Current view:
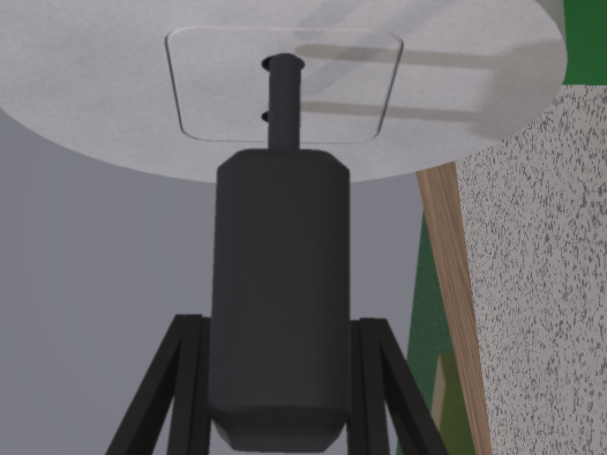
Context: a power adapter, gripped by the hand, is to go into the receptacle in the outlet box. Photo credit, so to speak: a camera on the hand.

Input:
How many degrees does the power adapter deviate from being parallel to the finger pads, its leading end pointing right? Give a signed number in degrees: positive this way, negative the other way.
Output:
0.0
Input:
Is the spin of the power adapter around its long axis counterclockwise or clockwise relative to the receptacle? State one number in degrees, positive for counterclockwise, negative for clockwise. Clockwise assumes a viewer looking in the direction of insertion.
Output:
0.8
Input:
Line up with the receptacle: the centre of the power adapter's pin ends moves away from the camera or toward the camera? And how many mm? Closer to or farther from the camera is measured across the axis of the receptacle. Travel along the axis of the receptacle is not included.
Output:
Away, 4.7 mm
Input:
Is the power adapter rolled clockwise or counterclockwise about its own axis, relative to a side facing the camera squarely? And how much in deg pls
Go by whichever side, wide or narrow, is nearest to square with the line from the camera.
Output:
0.0°
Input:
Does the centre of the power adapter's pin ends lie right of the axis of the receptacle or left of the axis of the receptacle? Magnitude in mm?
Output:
Right, 0.4 mm
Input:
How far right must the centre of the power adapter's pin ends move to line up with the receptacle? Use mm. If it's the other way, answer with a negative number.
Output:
-0.4
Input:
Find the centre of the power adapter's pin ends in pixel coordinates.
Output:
(284, 87)
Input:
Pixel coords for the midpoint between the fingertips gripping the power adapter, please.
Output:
(280, 330)
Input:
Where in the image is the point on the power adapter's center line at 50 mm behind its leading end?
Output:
(278, 429)
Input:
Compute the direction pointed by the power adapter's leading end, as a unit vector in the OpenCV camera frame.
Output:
[0.03, -0.96, 0.29]
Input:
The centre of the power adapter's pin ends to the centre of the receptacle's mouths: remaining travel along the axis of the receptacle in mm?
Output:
1.4 mm
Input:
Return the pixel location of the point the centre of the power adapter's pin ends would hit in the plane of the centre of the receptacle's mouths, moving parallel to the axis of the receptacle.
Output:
(285, 78)
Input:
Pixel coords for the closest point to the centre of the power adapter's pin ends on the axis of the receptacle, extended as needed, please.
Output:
(281, 100)
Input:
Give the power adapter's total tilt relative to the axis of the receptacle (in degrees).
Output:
0.0°
